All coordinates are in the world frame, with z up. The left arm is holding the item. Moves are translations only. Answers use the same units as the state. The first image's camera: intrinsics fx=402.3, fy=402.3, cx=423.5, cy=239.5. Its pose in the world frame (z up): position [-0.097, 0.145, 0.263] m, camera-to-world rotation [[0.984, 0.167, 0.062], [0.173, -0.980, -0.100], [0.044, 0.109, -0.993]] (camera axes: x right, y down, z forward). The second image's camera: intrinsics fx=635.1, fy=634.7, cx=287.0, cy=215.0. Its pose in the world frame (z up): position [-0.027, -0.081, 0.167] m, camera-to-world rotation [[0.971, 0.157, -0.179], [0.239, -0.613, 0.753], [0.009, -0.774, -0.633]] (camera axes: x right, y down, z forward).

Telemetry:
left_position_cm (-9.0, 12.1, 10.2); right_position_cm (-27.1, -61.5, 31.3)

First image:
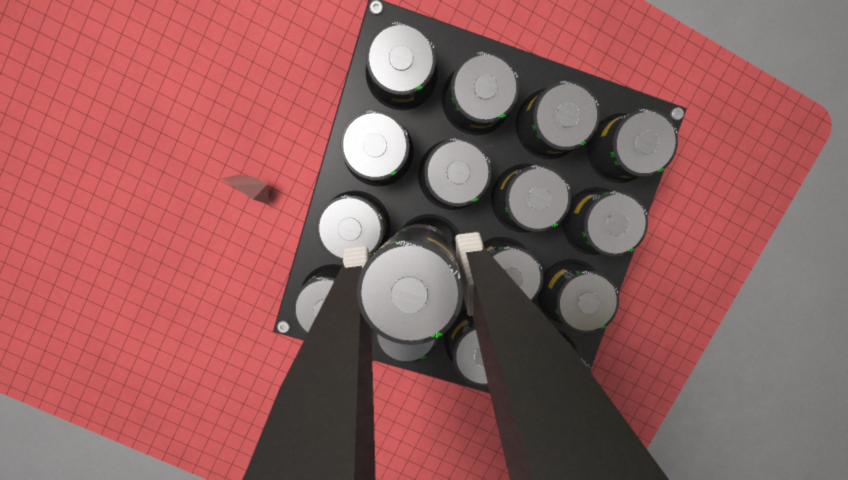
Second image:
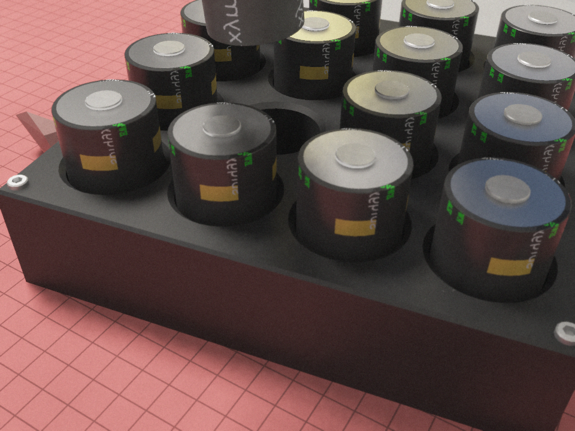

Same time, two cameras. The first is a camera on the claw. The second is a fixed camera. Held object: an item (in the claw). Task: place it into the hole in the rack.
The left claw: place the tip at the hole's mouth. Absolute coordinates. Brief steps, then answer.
Now at (-9.0, 12.1, 10.2)
Move by (0.6, 0.1, -3.9)
x: -9.0 + 0.6 = -8.4
y: 12.1 + 0.1 = 12.2
z: 10.2 - 3.9 = 6.3
=> (-8.4, 12.2, 6.3)
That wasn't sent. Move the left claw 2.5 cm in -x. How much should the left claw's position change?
(-2.5, 0.0, 0.0)
